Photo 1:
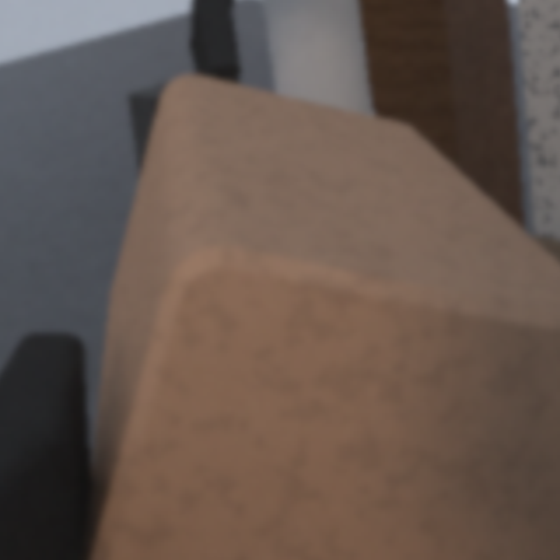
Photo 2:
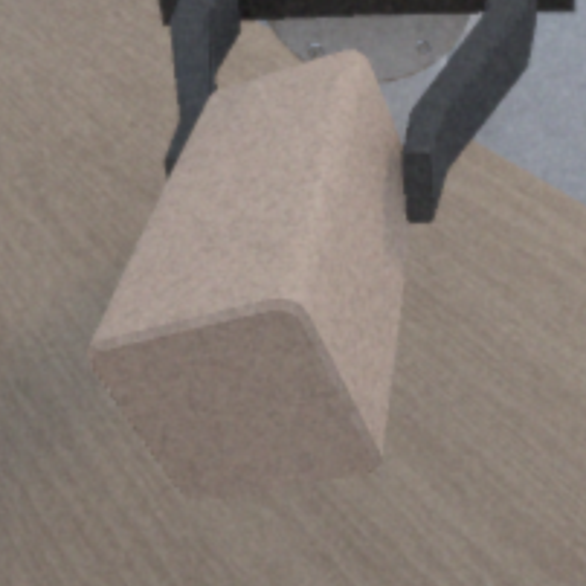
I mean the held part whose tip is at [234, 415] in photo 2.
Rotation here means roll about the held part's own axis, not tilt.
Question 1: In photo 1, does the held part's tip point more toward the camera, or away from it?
Away
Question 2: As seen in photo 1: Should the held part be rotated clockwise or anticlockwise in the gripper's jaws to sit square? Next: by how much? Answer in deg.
16° anticlockwise
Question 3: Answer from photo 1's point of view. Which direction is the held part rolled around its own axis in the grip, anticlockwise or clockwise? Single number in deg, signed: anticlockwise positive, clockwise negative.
-16
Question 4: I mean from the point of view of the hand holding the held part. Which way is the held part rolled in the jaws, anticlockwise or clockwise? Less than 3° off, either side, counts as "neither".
Clockwise
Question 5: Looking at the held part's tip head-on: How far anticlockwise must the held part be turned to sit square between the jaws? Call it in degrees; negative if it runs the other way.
-16
